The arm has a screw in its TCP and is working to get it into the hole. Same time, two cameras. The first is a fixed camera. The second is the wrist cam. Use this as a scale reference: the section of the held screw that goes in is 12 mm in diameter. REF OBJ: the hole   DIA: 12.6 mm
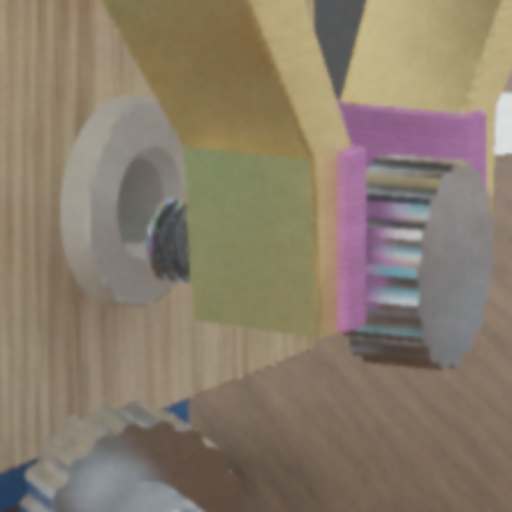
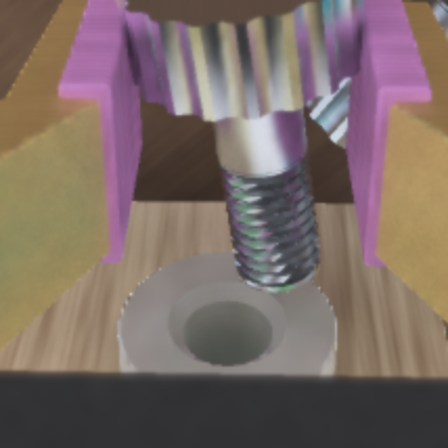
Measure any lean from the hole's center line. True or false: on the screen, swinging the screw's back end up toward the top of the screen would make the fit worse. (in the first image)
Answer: True
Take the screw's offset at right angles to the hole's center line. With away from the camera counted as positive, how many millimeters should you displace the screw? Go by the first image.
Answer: 6.0 mm
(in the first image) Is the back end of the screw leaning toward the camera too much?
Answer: No
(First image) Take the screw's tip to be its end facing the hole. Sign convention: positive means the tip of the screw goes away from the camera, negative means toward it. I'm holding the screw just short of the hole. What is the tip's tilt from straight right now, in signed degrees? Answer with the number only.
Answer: -8
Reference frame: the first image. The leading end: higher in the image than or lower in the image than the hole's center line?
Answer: Lower
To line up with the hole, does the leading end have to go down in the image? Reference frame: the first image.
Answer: No
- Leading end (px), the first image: (163, 239)
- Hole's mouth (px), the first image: (149, 202)
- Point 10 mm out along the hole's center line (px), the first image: (207, 209)
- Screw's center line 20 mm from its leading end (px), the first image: (291, 251)
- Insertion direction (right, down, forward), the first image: [-0.84, -0.13, 0.53]
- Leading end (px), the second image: (279, 265)
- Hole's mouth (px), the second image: (227, 321)
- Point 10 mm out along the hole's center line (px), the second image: (227, 265)
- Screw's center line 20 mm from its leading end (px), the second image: (261, 145)
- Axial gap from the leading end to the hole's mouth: 7.2 mm
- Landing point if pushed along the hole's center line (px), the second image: (277, 305)
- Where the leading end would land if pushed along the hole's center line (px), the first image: (122, 234)
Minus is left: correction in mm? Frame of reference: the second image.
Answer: -7.0 mm
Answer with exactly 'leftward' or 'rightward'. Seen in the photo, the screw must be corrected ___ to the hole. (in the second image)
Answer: leftward
